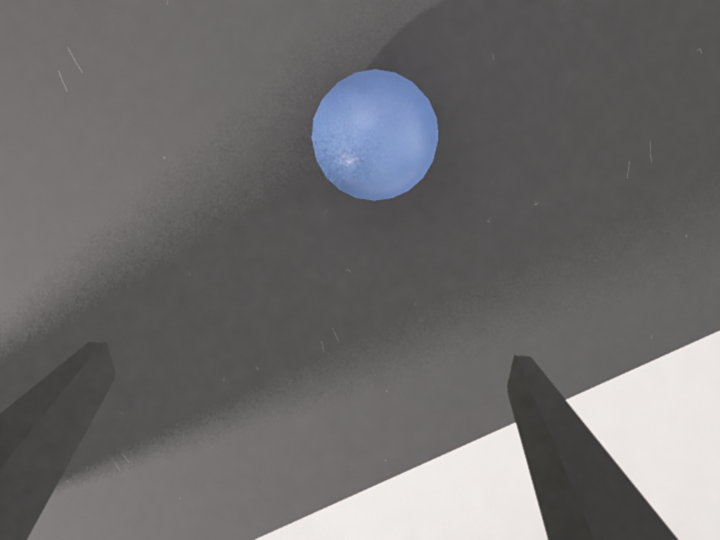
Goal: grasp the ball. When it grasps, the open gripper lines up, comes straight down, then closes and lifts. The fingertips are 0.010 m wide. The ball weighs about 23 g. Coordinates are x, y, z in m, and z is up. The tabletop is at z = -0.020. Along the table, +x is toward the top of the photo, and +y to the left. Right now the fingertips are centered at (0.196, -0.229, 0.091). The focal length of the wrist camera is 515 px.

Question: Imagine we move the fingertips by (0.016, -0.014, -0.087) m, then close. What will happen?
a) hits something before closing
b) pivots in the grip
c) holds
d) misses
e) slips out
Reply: c

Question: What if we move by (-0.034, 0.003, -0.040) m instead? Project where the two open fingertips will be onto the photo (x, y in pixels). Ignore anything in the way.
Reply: (185, 356) and (452, 365)

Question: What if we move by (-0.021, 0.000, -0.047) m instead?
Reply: (195, 309) and (464, 318)

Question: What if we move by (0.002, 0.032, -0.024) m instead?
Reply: (23, 286) and (358, 297)

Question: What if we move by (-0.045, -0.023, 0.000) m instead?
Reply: (248, 496) and (577, 508)

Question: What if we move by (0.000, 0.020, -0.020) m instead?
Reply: (64, 300) and (405, 311)

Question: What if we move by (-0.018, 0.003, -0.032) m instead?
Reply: (166, 328) and (462, 338)

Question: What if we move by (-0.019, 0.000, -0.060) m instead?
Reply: (206, 279) and (459, 287)

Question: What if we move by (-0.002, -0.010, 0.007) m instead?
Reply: (147, 391) and (568, 404)
